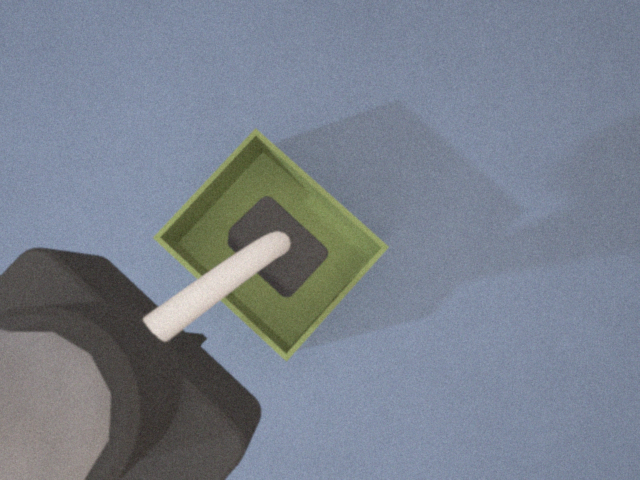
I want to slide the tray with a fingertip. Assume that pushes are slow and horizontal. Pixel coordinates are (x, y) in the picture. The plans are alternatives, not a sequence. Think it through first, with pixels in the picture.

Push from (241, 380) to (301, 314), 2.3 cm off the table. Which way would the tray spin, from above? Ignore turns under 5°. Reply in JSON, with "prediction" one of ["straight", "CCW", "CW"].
Center of mass: (274, 245)
Looking along the push, its line passes 5.4 cm right of the center of mass.
Pushing on the right turns it counterclockwise.
Answer: {"prediction": "CCW"}

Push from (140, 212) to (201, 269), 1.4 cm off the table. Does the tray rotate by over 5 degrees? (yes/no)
Center of mass: (274, 245)
Looking along the push, its line passes 5.5 cm right of the center of mass.
Pushing on the right turns it counterclockwise.
Answer: yes
